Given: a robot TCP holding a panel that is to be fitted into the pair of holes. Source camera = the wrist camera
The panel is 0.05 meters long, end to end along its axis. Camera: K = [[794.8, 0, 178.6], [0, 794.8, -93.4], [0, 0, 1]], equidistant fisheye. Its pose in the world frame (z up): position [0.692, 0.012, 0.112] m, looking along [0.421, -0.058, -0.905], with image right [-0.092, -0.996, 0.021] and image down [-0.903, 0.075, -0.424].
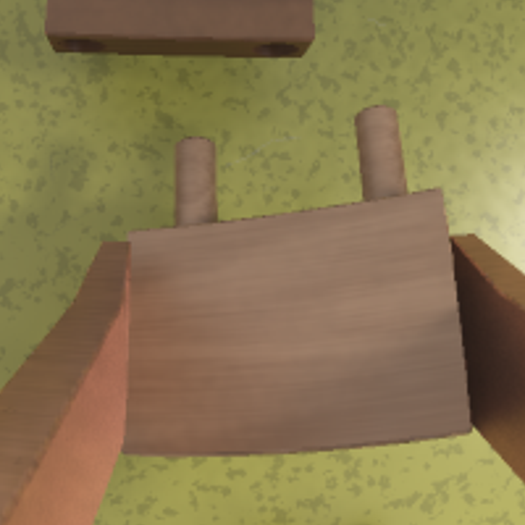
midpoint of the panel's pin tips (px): (283, 129)
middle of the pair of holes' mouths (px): (179, 48)
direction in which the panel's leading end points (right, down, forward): [0.01, -0.76, 0.65]
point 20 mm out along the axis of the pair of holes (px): (176, 181)
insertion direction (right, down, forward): [0.02, -0.91, 0.42]
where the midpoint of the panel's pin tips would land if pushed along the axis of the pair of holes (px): (282, 62)
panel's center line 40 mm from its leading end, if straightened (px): (283, 384)
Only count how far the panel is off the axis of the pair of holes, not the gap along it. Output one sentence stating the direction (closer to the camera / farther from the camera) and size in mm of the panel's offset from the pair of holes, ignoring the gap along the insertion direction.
The panel is 8.8 mm farther from the camera.
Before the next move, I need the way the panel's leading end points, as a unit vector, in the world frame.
[0.96, -0.10, -0.27]
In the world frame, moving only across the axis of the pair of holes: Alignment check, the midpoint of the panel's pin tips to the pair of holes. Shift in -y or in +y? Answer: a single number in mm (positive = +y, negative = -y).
16.5
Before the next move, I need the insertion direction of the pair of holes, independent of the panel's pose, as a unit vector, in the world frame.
[0.99, -0.11, 0.00]
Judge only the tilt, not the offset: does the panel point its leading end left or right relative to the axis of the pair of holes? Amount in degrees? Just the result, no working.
left, 2°
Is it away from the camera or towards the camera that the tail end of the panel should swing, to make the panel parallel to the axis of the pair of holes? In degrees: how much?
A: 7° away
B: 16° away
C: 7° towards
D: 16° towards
B
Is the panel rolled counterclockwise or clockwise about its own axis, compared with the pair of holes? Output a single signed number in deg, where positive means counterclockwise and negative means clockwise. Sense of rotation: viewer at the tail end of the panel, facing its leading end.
22
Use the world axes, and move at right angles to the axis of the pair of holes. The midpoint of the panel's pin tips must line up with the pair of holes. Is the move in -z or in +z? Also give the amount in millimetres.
+z, 7.4 mm
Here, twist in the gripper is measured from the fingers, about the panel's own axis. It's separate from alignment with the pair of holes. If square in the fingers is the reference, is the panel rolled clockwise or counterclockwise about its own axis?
counterclockwise
